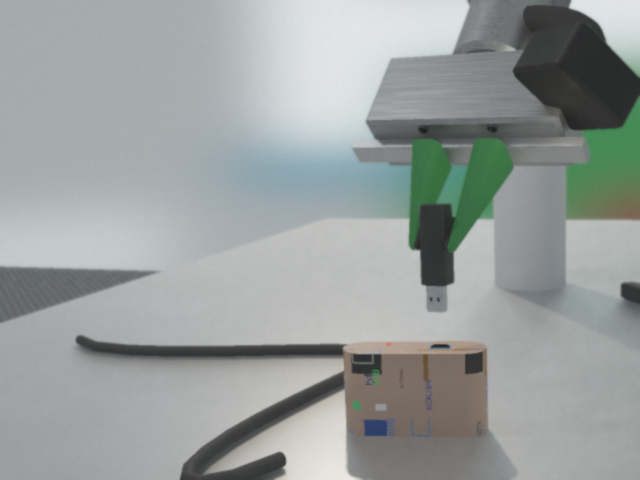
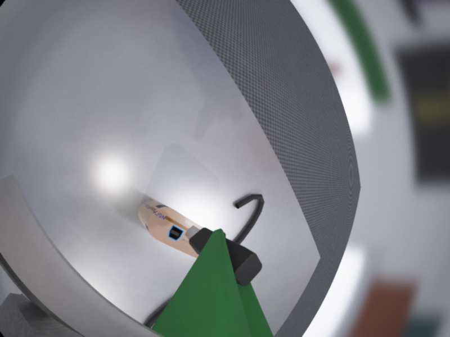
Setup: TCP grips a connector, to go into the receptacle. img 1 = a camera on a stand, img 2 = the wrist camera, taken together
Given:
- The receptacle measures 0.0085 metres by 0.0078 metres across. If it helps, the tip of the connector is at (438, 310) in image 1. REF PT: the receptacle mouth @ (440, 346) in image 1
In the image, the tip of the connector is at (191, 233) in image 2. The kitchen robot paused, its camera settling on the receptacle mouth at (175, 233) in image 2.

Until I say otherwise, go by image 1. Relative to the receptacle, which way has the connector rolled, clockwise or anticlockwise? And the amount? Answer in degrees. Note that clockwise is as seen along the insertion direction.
clockwise, 23°
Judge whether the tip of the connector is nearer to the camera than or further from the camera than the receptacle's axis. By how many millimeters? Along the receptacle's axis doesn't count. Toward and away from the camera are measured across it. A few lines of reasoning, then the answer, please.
Image 1: tip at (438, 310), receptacle at (440, 346)
Image 2: tip at (191, 233), receptacle at (175, 233)
Let g be the gap along the axis, d the offset away from image 1's camera, and s the offset to the right in image 1
s ≈ -0.4 mm
In image 1 it looks 15.7 mm out along the axis: 0.97 g + 0.25 d = 15.7
In image 2 it looks -5.6 mm across the axis (down is positive): 0.98 d + 0.19 s = -5.6
Solving: g = 17.6 mm, d = -5.6 mm
Answer: nearer, 5.6 mm
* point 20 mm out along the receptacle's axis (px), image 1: (439, 303)
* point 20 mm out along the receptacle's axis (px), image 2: (188, 243)
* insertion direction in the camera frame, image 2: [-0.62, 0.03, 0.79]
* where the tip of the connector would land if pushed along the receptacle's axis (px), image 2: (179, 226)
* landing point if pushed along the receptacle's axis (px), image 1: (439, 349)
